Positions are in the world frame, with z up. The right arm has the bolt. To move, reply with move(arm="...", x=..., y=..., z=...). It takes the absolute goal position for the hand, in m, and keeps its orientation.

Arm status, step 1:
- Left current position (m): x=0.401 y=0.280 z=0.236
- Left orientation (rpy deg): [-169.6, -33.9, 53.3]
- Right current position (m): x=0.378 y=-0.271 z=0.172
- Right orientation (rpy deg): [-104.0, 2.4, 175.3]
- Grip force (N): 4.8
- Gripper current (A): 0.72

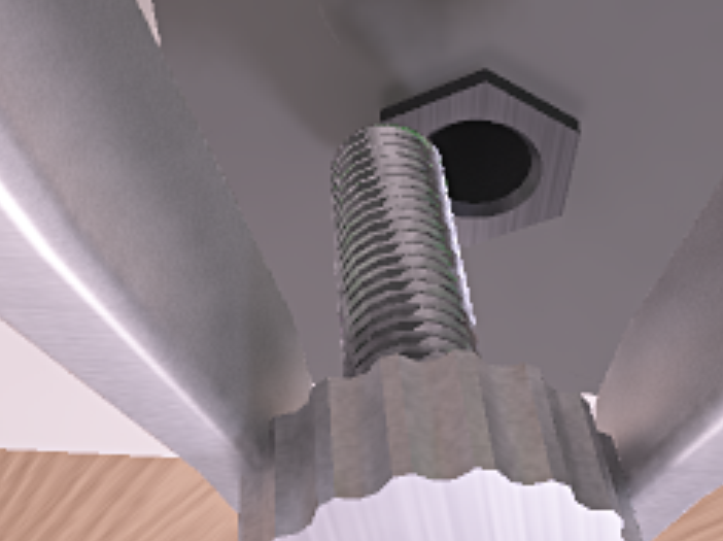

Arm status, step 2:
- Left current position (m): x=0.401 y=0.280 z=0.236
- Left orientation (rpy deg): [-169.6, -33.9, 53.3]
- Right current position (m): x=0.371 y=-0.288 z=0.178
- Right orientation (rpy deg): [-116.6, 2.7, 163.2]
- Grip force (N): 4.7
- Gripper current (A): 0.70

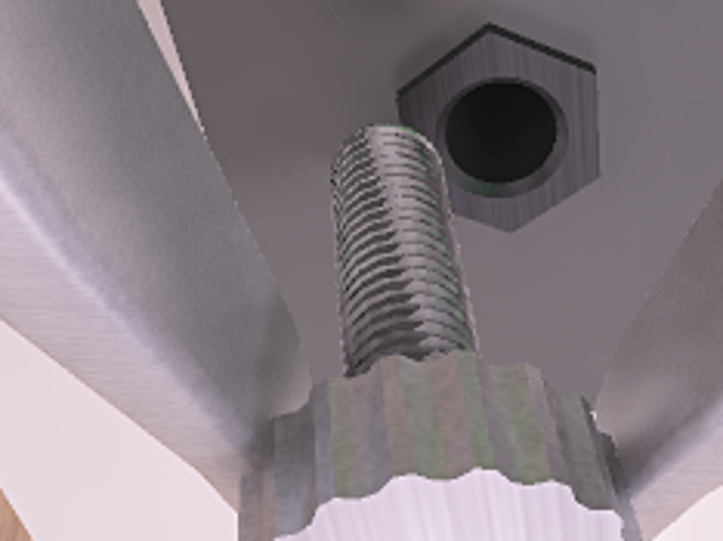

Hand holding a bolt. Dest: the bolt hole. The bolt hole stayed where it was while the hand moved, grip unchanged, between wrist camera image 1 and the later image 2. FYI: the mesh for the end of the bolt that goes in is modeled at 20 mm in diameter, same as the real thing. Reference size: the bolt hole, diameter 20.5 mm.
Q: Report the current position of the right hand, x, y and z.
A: x=0.371 y=-0.288 z=0.178
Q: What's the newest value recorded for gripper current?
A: 0.70 A
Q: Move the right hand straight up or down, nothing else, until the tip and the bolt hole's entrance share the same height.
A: move(arm="right", x=0.371, y=-0.288, z=0.165)
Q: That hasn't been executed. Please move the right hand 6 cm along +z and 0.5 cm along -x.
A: move(arm="right", x=0.366, y=-0.288, z=0.238)
